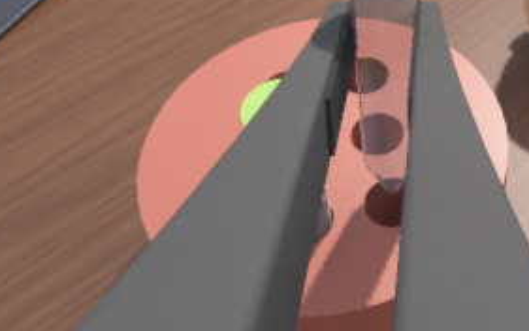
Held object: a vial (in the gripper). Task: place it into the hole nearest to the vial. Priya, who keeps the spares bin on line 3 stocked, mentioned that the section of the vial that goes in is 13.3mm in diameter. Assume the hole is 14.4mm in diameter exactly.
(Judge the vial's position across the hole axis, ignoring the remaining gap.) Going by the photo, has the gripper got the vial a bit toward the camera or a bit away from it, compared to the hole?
A bit away from the camera, 3.0 mm.
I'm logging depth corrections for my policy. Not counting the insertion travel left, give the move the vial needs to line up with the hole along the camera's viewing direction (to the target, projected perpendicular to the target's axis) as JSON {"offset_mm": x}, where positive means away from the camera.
{"offset_mm": -3.0}
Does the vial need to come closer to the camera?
Yes.
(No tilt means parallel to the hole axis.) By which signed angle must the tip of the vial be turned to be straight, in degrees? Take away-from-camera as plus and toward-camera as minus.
+4.7°
